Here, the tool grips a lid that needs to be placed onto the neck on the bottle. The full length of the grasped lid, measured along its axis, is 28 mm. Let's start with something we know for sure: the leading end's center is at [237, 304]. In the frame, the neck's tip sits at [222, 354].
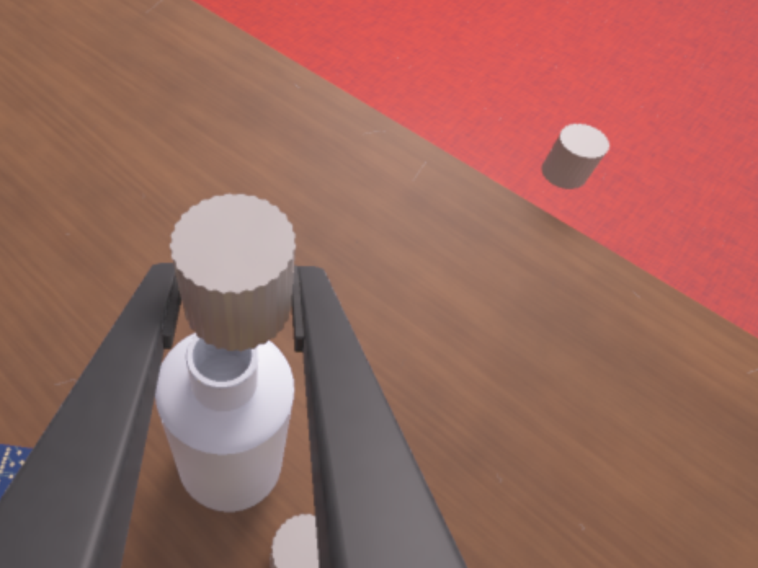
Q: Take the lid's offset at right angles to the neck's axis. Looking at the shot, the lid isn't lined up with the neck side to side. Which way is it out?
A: Right
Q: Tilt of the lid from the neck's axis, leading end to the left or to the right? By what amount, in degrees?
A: right, 2°
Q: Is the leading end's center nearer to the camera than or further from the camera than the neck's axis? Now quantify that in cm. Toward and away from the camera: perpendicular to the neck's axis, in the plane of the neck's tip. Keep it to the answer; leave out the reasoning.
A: nearer, 0.40 cm
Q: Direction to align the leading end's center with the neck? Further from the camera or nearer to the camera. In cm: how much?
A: further, 0.40 cm
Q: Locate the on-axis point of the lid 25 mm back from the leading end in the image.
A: [233, 248]
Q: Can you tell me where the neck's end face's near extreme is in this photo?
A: [223, 386]
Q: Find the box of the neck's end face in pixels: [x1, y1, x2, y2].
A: [187, 324, 257, 386]
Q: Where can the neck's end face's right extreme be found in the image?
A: [257, 352]
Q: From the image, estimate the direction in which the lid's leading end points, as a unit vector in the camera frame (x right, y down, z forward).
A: [0.02, 0.51, 0.86]
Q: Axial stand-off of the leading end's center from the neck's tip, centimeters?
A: 3.74 cm
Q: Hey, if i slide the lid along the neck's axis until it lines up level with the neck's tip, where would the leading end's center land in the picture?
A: [238, 364]
